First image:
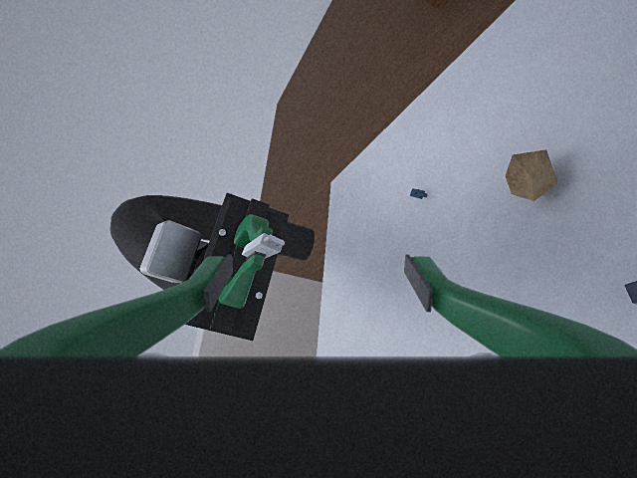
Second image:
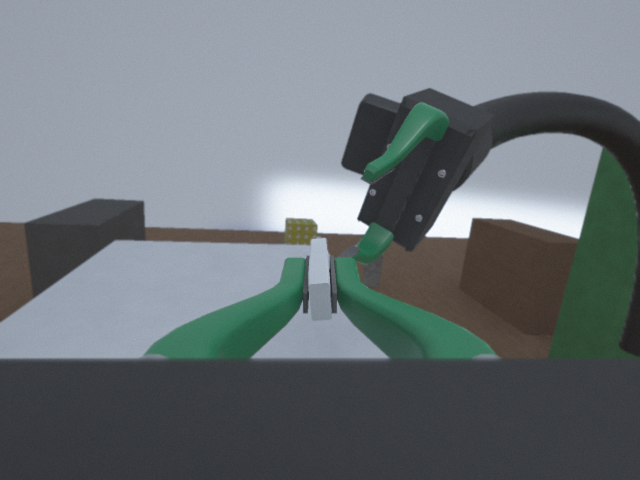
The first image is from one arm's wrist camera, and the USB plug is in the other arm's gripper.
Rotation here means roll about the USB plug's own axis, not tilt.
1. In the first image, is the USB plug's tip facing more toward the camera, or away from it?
Toward
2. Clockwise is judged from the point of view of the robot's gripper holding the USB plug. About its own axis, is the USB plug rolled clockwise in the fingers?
No
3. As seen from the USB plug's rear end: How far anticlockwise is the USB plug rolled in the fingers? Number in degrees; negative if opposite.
5
